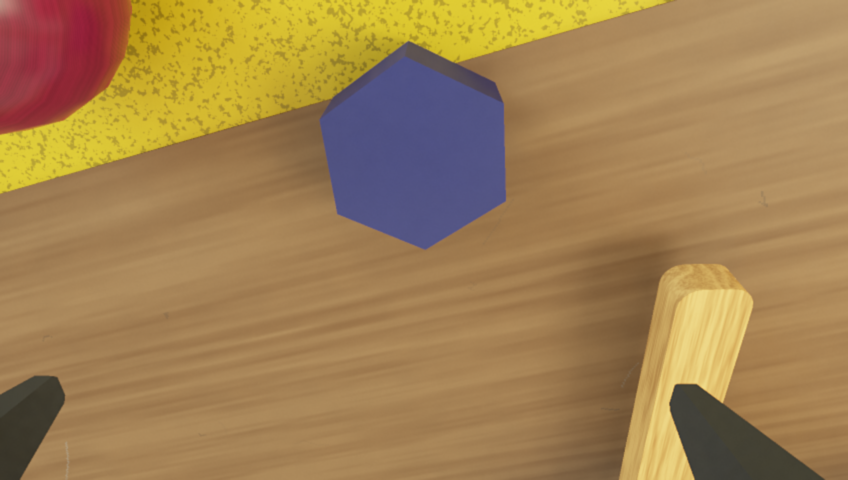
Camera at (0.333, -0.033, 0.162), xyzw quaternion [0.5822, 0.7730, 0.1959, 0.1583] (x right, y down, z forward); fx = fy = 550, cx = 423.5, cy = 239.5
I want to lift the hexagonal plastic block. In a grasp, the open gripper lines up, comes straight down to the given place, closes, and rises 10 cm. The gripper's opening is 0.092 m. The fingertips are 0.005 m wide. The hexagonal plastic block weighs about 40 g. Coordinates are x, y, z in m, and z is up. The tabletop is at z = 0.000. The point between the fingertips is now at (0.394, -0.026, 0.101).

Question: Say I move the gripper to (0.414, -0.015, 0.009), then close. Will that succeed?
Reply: No

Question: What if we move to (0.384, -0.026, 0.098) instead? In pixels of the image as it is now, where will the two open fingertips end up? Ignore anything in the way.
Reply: (73, 325) and (692, 332)

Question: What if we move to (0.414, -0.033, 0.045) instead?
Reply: (166, 281) and (526, 284)

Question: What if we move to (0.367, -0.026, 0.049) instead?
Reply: (201, 120) and (639, 122)

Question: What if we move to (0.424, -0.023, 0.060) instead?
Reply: (182, 357) and (559, 361)

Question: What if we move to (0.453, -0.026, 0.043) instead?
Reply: (186, 387) and (498, 390)

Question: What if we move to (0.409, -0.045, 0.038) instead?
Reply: (132, 239) and (484, 242)
